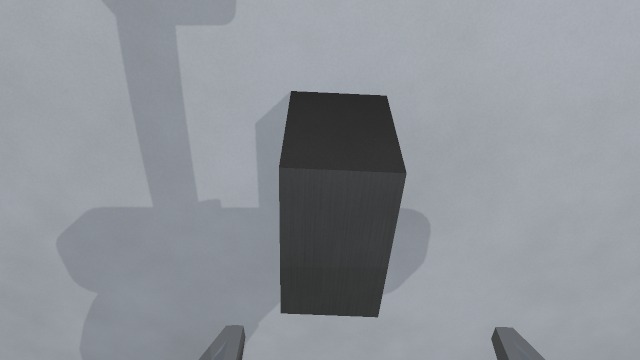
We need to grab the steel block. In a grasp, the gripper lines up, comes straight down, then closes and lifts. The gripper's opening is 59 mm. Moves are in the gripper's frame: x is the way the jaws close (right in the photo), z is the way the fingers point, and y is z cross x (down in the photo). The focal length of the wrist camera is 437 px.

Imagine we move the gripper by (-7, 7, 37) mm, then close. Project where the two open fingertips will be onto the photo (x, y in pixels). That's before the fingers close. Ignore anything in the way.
(242, 240) and (429, 241)

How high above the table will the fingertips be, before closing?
41 mm

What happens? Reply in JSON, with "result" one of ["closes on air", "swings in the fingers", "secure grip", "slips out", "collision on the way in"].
{"result": "secure grip"}

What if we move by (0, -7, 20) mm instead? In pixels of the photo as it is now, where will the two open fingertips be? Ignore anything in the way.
(253, 249) and (475, 250)

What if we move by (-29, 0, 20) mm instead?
(152, 266) and (365, 267)
